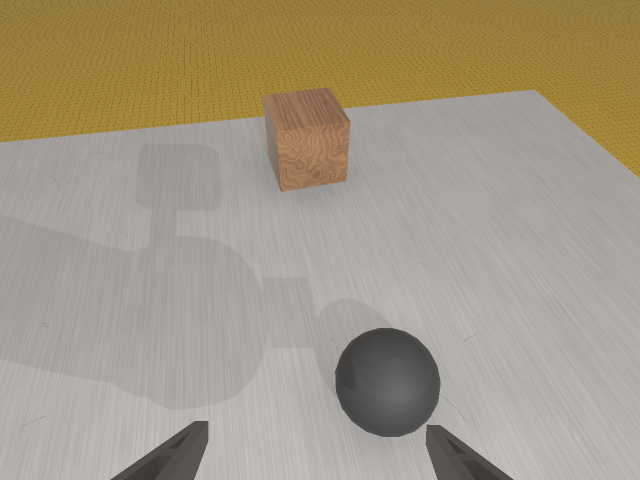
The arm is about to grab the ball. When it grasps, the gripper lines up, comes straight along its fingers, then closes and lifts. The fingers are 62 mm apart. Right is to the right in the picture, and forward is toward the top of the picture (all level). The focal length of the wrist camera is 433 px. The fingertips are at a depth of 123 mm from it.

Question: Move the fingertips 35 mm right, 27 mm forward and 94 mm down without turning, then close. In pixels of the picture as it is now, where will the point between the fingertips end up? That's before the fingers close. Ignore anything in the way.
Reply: (388, 449)

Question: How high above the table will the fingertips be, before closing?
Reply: 4 mm

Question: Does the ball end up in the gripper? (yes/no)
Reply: no

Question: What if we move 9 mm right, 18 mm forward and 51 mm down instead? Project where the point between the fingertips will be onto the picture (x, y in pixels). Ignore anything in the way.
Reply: (340, 435)

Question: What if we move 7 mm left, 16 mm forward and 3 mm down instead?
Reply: (293, 384)

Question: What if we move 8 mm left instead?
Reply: (287, 432)

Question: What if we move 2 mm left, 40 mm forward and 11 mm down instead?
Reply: (311, 332)

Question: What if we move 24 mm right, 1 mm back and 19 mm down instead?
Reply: (394, 459)

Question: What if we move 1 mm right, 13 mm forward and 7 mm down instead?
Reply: (320, 397)

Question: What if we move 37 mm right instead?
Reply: (448, 433)
